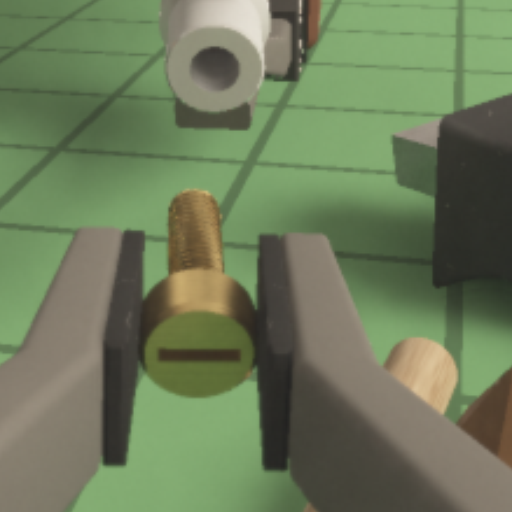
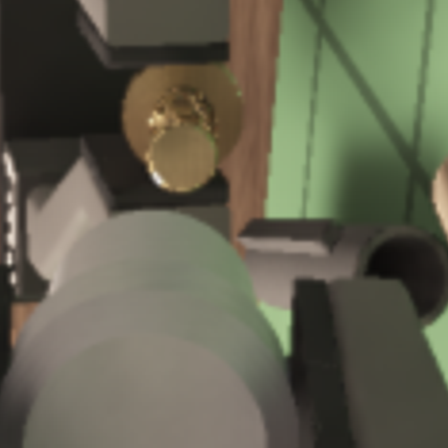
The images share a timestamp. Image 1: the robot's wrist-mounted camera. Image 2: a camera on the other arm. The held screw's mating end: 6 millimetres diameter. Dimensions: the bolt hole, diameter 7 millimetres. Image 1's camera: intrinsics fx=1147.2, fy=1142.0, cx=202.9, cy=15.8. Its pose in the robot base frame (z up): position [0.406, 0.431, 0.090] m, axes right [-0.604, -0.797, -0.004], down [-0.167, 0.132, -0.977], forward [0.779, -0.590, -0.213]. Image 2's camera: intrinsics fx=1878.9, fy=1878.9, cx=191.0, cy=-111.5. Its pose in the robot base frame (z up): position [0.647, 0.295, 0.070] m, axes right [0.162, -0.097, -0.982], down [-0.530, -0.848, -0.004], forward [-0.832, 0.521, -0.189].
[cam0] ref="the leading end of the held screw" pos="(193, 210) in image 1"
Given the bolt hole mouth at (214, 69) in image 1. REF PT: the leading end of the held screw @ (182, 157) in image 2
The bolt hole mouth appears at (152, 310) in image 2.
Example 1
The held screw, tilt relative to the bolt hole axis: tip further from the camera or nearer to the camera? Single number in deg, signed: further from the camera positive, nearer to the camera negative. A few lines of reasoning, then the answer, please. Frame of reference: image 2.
Tip at (182, 157)
20 mm back along its center line: (183, 114)
If it were straight, that would be at (182, 107)
The difference has a component of 7.4 px further from the camera
At about 10.38 px/mm, that's 7.4 / 10.38 = 0.7 mm
Its tail end leans asin(0.7 / 20) = 2° that way, so its tip points nearer to the camera
Final answer: -2
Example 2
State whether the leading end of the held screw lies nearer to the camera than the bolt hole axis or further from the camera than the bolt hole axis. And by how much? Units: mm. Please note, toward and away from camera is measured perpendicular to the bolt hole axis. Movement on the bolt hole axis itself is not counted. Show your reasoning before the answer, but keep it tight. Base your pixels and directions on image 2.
Image 2: tip at (182, 157), bolt hole at (152, 310)
Image 1: tip at (193, 210), bolt hole at (214, 69)
Let g be the gap along the axis, d the offset away from image 2's camera, and s the offset to the right in image 2
s ≈ 2.0 mm
In image 2 it looks 12.6 mm out along the axis: 0.31 g - 0.95 d + 0.02 s = 12.6
In image 1 it looks 16.0 mm out along the axis: 0.43 g + 0.9 s = 16.0
Solving: g = 33.0 mm, d = -2.4 mm
Final answer: Nearer, 2.4 mm
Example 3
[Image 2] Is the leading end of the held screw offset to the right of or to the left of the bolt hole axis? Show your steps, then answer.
Tip at (182, 157), bolt hole at (152, 310)
Gap along the axis ≈ 33.0 mm
Pushed straight in, it lands at (182, 276)
Its miss has a component of 29.7 px to the right
Scale that way ≈ 14.97 px/mm
Offset = 29.7 / 14.97 = 2.0 mm
Final answer: Right
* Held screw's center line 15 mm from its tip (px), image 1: (196, 291)
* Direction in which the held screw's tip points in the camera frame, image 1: [-0.03, -0.39, 0.92]
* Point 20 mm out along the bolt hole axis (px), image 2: (156, 227)
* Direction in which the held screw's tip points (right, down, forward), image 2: [0.00, 0.06, -1.00]
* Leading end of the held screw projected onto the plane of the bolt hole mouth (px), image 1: (197, 82)
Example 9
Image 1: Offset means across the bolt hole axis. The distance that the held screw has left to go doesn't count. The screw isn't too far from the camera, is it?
Yes, it is.
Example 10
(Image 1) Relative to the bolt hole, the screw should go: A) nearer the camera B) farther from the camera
A
